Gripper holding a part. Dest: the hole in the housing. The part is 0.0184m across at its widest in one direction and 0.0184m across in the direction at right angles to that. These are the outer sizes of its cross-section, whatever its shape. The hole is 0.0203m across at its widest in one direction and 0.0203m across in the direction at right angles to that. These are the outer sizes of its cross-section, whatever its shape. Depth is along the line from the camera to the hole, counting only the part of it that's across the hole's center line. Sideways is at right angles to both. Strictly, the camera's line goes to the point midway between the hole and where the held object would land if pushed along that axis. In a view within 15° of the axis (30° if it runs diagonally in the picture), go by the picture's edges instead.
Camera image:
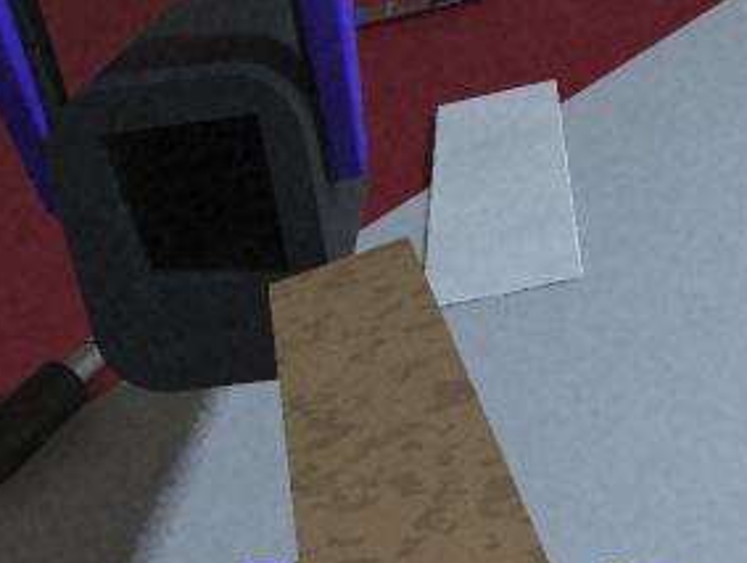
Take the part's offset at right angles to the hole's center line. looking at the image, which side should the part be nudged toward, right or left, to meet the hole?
left

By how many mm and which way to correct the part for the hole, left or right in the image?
25 mm left

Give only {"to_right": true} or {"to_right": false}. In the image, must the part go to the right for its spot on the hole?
{"to_right": false}

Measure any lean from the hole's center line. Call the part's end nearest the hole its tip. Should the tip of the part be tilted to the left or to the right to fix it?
The tip should be tilted to the right.

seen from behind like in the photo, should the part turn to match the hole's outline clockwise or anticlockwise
clockwise

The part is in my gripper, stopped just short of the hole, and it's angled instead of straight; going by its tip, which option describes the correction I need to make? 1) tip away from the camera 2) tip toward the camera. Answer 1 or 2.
2

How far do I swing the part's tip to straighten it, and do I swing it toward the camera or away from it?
5°, toward the camera

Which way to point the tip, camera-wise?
Toward the camera.

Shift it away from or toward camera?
Toward

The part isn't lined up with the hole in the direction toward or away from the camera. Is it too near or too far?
Too far
